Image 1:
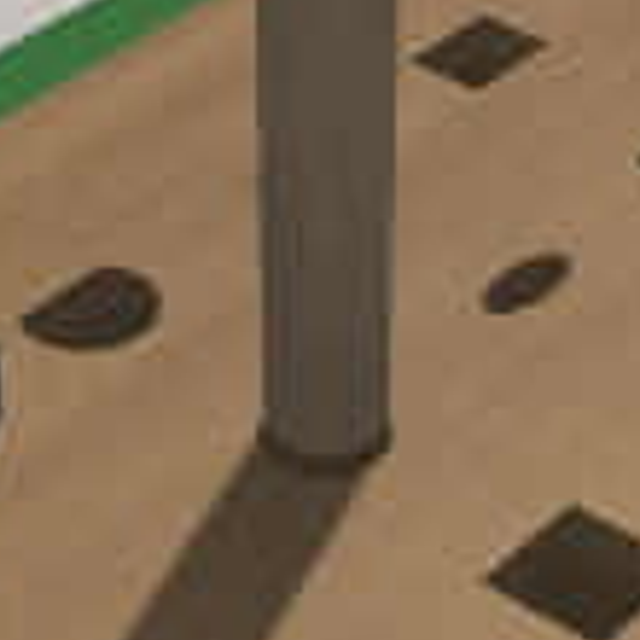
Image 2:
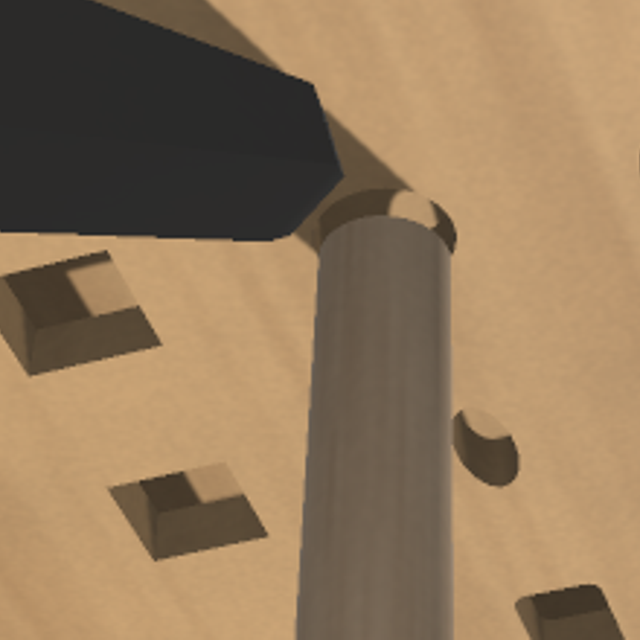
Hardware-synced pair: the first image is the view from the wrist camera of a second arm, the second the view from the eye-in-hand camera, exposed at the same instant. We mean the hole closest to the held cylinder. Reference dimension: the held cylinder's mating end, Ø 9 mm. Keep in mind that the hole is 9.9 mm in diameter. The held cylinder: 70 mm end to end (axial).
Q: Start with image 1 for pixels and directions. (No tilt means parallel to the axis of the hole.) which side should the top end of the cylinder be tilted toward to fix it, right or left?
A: left

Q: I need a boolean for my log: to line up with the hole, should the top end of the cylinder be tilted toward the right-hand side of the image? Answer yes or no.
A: no

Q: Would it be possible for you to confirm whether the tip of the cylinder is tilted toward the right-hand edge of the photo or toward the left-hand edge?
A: It is tilted toward the left-hand edge.
